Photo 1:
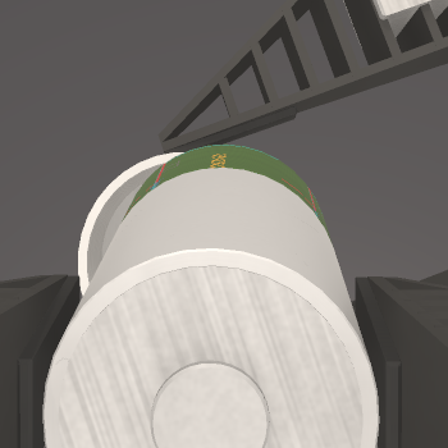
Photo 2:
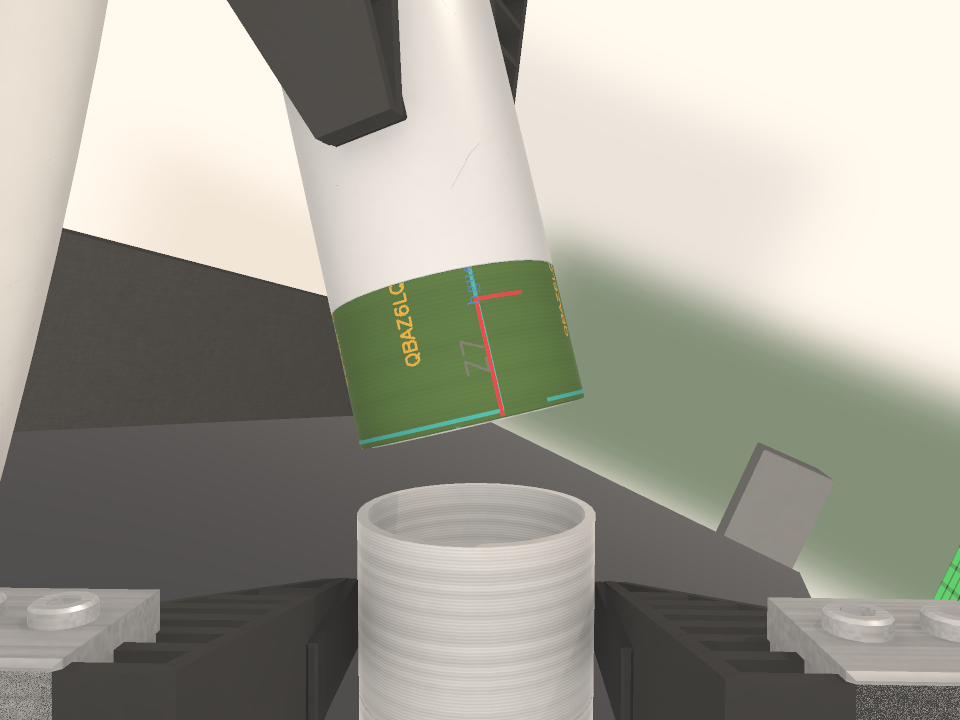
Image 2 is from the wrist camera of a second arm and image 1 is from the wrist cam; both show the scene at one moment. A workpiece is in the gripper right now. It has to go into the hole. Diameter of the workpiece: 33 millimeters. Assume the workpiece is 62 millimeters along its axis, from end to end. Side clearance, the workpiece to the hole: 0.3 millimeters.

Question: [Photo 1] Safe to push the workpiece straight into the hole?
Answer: No. Tilt the workpiece's back end 3 degrees to the right and 15 degrees toward the top of the picture, pivoting on its tip. Shift the workpiece 6.7 mm to the left and 2.1 mm toward the bottom of the picture. Then guide it straight in.
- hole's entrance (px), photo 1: [184, 258]
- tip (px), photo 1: [224, 246]
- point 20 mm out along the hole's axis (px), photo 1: [181, 261]
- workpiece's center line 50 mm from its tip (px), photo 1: [214, 372]
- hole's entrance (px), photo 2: [476, 510]
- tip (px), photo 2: [473, 424]
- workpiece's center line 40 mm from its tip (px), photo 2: [413, 160]
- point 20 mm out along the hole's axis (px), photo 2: [476, 382]
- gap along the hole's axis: 14.6 mm
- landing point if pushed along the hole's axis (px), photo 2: [473, 523]
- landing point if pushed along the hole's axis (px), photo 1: [222, 246]
